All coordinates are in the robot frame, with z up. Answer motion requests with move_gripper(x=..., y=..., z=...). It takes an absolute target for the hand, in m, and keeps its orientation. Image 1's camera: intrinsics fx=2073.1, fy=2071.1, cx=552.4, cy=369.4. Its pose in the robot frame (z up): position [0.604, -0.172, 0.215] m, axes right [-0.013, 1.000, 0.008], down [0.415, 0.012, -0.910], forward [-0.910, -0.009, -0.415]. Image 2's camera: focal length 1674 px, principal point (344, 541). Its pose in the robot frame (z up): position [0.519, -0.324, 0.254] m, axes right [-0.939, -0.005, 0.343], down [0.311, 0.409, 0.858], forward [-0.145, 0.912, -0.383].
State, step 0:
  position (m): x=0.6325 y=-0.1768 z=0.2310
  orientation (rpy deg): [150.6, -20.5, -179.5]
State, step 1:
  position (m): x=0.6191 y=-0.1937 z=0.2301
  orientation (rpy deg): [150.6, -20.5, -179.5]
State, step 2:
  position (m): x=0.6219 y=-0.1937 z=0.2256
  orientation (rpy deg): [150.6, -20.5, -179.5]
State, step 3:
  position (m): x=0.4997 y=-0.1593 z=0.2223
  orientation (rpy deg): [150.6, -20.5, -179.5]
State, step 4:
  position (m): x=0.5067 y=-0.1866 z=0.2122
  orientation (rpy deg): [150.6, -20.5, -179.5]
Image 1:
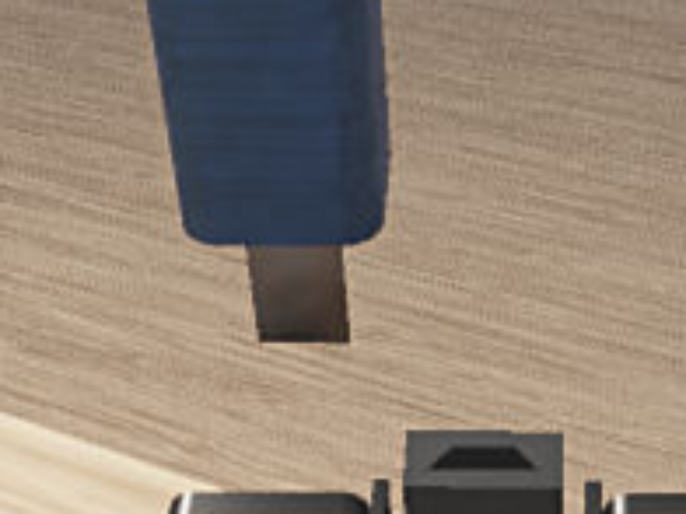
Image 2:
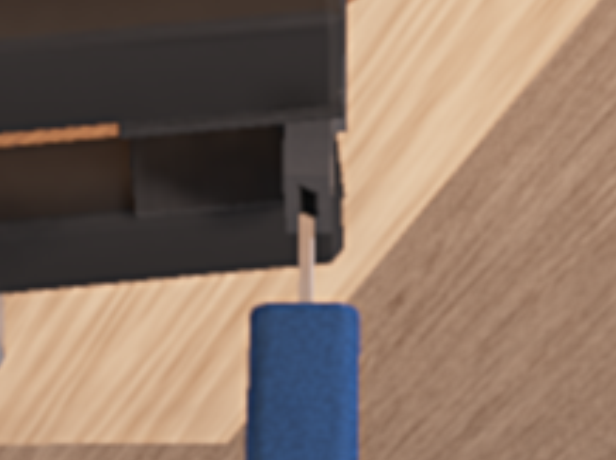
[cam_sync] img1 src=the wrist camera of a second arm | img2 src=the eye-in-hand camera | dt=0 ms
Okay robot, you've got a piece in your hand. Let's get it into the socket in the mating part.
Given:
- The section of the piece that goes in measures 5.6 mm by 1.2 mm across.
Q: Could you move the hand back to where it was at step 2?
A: move_gripper(x=0.6219, y=-0.1937, z=0.2256)
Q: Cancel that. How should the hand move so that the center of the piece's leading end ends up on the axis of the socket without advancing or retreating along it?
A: move_gripper(x=0.5069, y=-0.1760, z=0.2121)
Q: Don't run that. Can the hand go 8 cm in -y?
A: move_gripper(x=0.5067, y=-0.2666, z=0.2122)
